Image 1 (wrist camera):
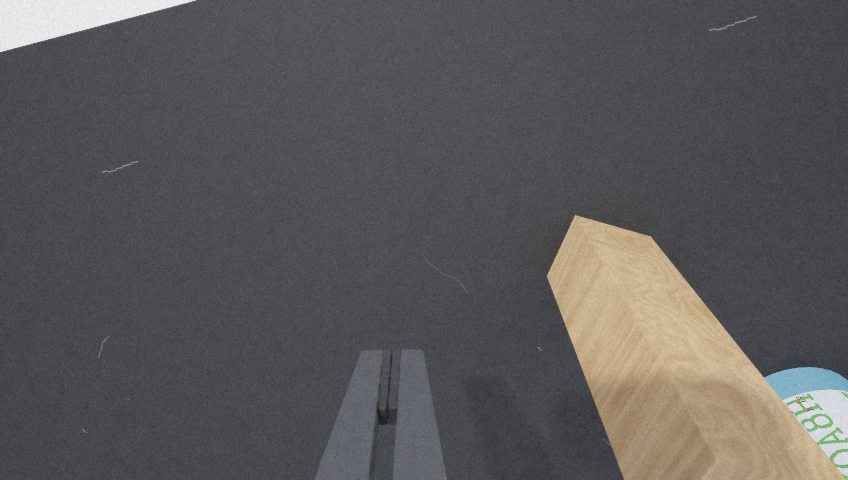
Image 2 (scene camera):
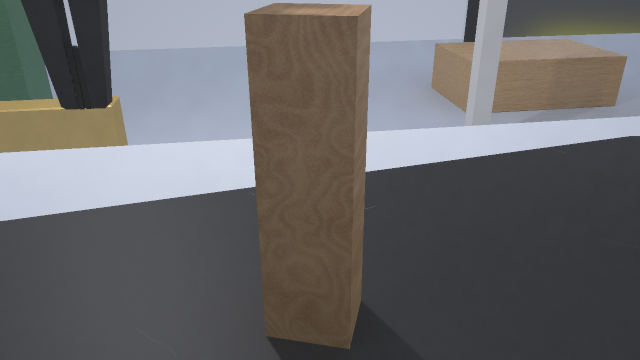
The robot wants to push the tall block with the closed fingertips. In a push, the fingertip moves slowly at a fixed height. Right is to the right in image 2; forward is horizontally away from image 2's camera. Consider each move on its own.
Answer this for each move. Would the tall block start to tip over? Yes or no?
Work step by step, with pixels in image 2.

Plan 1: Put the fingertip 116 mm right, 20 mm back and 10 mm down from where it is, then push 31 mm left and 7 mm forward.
Center of mass: (313, 185)
Path: (420, 152) to (327, 145)
The push is 76 mm up, and the edge of the base is 17 mm past the center of mass.
Tipping takes table friction over about 0.2, and most tables have more.
Answer: Yes

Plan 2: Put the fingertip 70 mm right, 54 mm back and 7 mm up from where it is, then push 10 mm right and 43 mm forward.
Center of mass: (313, 185)
Path: (269, 141) to (309, 95)
The push is 93 mm up, and the edge of the base is 15 mm past the center of mass.
Tipping takes table friction over about 0.2, and most tables have more.
Answer: Yes
